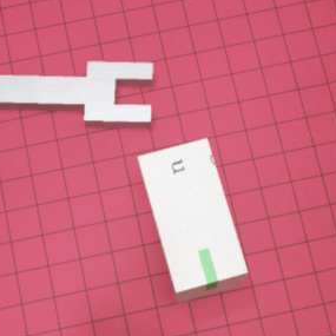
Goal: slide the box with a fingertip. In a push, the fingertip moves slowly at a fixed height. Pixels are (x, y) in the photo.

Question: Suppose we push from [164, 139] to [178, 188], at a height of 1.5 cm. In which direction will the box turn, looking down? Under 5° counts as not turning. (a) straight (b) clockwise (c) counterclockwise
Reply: a
